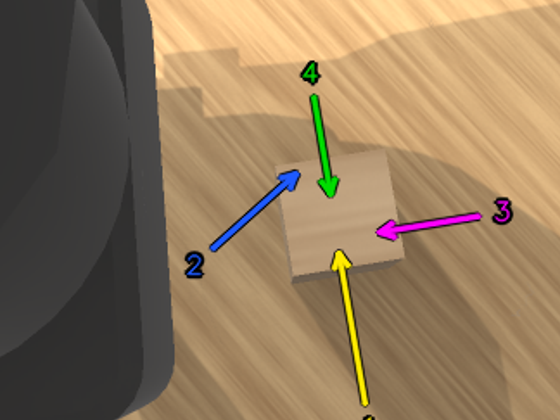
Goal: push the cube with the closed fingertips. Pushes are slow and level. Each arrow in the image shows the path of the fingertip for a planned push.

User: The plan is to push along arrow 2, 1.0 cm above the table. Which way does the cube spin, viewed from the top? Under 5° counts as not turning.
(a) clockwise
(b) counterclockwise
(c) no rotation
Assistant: a
